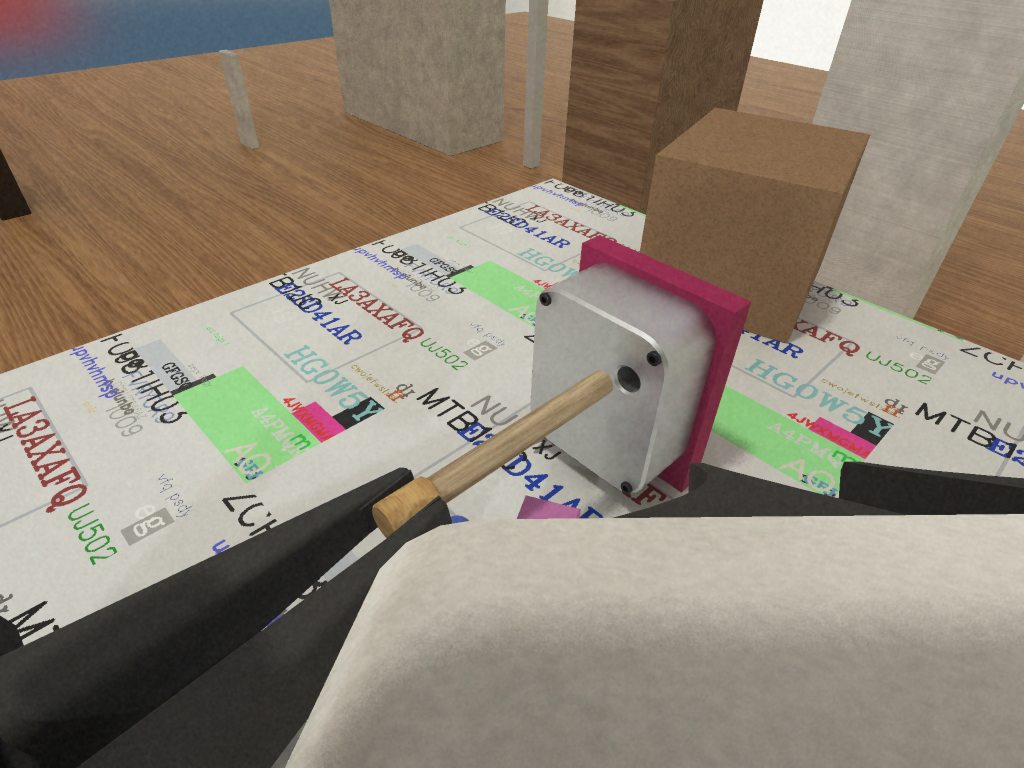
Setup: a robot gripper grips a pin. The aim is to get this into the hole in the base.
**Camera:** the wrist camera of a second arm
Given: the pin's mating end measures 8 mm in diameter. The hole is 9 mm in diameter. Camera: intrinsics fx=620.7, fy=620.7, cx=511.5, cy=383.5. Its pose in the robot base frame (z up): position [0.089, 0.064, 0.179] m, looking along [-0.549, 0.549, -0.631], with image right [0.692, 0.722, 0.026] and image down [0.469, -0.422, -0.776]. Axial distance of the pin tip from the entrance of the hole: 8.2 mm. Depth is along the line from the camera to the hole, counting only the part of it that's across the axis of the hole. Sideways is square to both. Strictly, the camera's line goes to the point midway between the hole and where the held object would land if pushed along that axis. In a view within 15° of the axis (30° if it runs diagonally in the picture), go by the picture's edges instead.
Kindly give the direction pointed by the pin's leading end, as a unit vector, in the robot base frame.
[0.00, 1.00, 0.00]
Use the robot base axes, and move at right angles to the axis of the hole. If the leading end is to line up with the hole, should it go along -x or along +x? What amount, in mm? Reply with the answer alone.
+x, 3.2 mm
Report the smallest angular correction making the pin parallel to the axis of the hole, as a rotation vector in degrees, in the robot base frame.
[0, 0, 0]
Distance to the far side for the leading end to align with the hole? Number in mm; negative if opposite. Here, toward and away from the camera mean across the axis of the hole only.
-0.3
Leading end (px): x=602, y=382
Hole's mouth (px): x=627, y=380
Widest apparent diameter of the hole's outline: 29 px
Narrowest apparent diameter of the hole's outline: 20 px
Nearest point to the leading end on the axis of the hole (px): x=610, y=391
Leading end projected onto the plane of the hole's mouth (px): x=619, y=371
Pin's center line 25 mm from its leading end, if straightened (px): x=546, y=419
